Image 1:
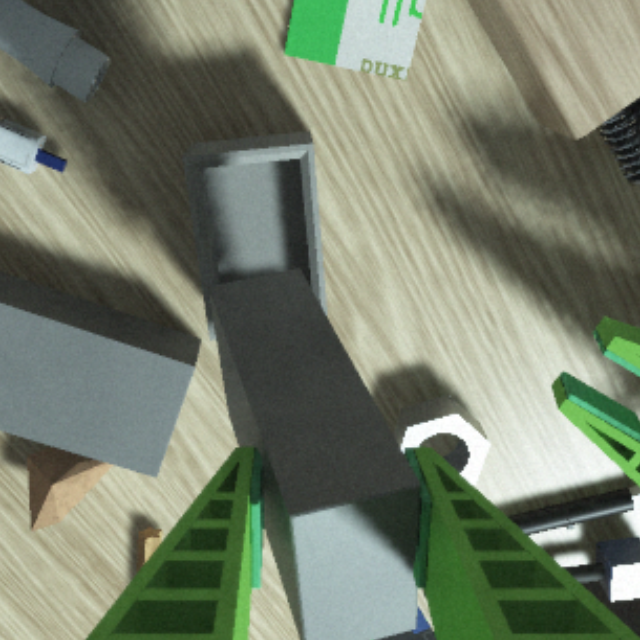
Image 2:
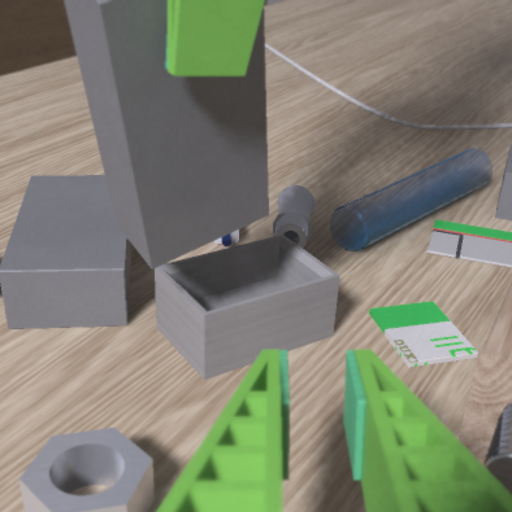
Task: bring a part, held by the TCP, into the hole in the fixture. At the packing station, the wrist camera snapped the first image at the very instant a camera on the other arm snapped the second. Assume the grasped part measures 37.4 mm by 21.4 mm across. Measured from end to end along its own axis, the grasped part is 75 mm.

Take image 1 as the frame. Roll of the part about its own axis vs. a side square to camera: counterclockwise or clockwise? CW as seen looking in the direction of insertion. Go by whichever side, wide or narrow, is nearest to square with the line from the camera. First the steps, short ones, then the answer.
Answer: Across its leading end, its midline runs from (218, 353) to (305, 335)
Square to the camera, that would run from (220, 361) to (303, 327)
So it's rolled about 13° clockwise
Answer: clockwise
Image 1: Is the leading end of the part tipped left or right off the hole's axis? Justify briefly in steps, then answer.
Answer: Leading end at (262, 344)
50 mm back along its center line: (319, 481)
If it were straight, that would be at (257, 443)
The difference has a component of 65.2 px right
At about 5.28 px/mm, that's 65.2 / 5.28 = 12.3 mm
Its tail end leans asin(12.3 / 50) = 14° that way, so its leading end points left
Answer: left
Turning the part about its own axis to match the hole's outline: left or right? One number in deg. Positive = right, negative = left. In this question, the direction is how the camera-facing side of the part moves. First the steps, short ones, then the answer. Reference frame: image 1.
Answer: Across its leading end, its midline runs from (218, 353) to (305, 335)
Matched to the hole, that would run from (218, 353) to (305, 336)
So it's rolled about 1° left
Answer: +1
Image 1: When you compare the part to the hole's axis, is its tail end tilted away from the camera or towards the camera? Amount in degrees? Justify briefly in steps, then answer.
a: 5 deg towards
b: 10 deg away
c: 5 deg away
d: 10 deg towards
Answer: Leading end at (262, 344)
50 mm back along its center line: (319, 481)
If it were straight, that would be at (257, 443)
The difference has a component of 41.3 px away from the camera
At about 4.6 px/mm, that's 41.3 / 4.6 = 9.0 mm
Its tail end leans asin(9.0 / 50) = 10° that way, so its leading end points towards the camera
Answer: b
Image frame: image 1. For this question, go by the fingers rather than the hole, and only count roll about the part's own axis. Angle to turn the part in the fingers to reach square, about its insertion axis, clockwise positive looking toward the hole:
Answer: +5°
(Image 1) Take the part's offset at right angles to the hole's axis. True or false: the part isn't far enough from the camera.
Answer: False
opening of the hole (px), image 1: (258, 247)
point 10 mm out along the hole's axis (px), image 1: (258, 257)
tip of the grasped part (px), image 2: (193, 220)
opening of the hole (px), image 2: (247, 270)
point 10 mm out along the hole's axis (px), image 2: (248, 242)
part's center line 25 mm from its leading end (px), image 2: (184, 149)
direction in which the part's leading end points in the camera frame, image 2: [0.01, 0.65, 0.76]
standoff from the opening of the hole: 20.9 mm
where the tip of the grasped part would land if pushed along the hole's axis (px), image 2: (193, 283)
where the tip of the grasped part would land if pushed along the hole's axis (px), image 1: (263, 315)
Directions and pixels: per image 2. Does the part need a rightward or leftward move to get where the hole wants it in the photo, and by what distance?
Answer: Rightward, 16.3 mm
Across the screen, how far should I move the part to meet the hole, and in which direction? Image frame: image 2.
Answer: 16.3 mm to the right
